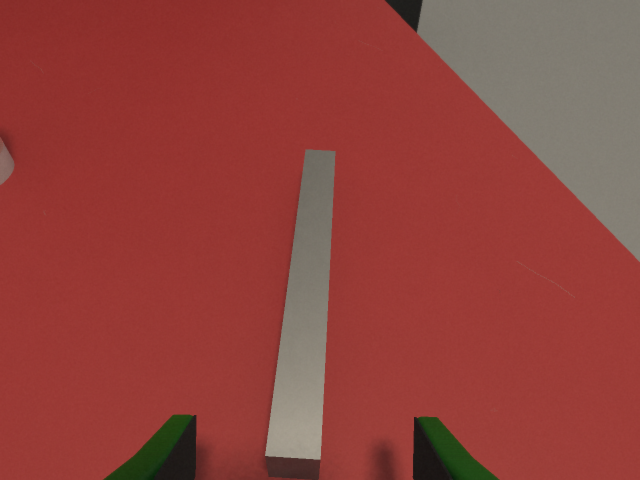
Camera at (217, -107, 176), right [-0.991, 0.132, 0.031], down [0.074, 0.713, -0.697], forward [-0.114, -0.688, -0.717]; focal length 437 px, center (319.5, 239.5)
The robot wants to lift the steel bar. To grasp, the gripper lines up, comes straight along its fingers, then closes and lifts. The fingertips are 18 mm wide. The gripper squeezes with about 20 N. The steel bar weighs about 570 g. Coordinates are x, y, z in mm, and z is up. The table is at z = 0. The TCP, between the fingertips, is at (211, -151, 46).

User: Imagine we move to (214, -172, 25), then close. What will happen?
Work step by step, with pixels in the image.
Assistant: Open fingertips: (202, 406) and (379, 407)
Their height above the table: 25 mm
Way in: clear.
The fingers overlap it by 5 mm from their tips.
Width at the pads: 18 mm
Once gripped, the pads press on it about 5° from head-on.
Weight: about 570 g
Center of mass: (310, 273)
That's more twist than the pads can resist.
Answer: It swings in the fingers, since they grip too far from its center of mass.
